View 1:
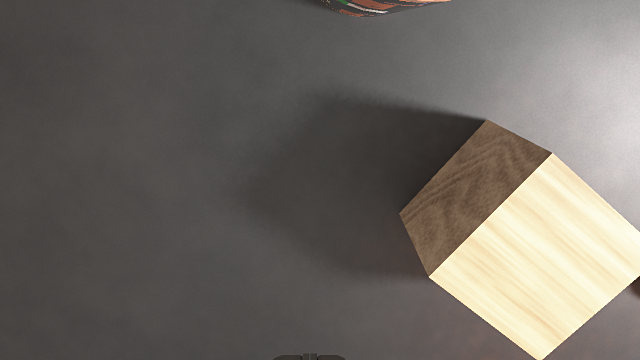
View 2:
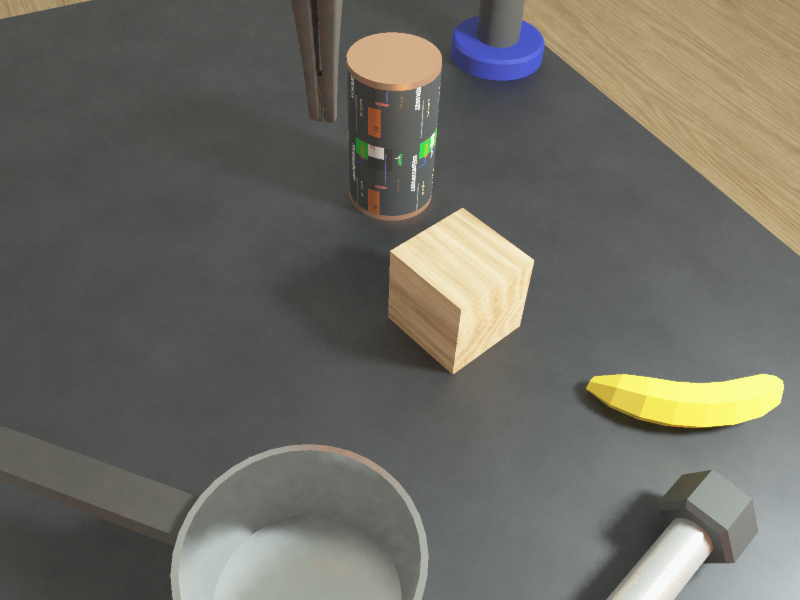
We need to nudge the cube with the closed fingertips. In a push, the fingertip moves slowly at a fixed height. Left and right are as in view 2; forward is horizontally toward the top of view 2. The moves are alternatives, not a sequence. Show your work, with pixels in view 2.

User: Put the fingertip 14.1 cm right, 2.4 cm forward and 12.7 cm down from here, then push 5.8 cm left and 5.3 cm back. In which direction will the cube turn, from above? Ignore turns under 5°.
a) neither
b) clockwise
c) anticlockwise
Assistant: Center of mass: (457, 290)
Path: (525, 249) to (449, 302)
Looking along the push, its line passes 0.6 cm right of the center of mass.
Pushing on the right turns it counterclockwise.
Answer: c

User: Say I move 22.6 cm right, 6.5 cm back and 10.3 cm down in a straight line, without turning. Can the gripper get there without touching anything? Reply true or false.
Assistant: Path of the gripper's tip: (323, 118) to (679, 324)
Height above the table: 14.1 cm to 3.8 cm
Nothing is in the way.
Answer: true

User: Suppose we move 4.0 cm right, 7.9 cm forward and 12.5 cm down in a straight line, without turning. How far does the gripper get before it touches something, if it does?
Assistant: Path of the gripper's tip: (323, 118) to (388, 195)
Height above the table: 14.1 cm to 1.6 cm
After 11.9 cm, a finger hits the can at (385, 83).
Answer: About 11.9 cm
